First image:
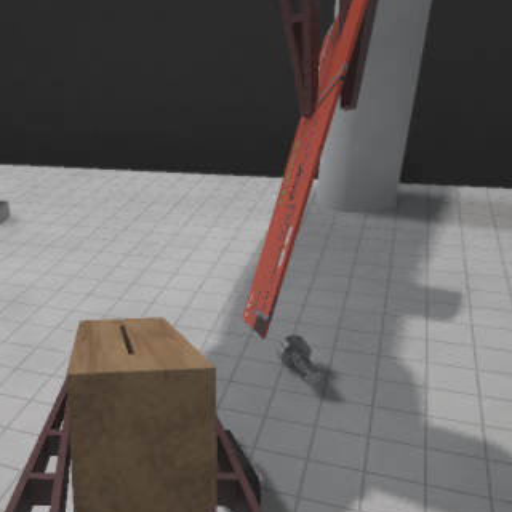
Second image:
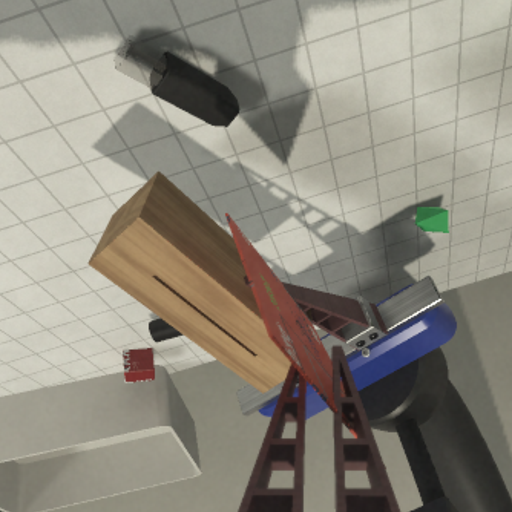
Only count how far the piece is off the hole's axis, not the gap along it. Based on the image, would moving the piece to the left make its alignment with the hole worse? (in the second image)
No

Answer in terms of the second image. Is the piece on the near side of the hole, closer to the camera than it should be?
Yes

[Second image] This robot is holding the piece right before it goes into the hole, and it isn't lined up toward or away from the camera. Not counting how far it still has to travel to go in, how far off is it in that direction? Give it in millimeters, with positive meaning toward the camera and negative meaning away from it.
+27.9 mm

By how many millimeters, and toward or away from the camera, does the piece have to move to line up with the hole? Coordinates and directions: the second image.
27.9 mm away from the camera.

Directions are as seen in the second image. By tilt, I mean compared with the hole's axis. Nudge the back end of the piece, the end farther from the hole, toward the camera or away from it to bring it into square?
Away from it

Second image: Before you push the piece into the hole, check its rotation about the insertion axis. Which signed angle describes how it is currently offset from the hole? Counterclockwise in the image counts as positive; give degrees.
-9°

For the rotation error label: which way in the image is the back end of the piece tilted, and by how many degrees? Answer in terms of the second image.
Right, 11°

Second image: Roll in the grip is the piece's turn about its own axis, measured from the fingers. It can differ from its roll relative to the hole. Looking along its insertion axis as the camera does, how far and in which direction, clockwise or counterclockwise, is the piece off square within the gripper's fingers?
It's 32° counterclockwise off square in the fingers.

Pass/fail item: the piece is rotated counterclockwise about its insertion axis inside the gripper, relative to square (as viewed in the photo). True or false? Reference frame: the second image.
True
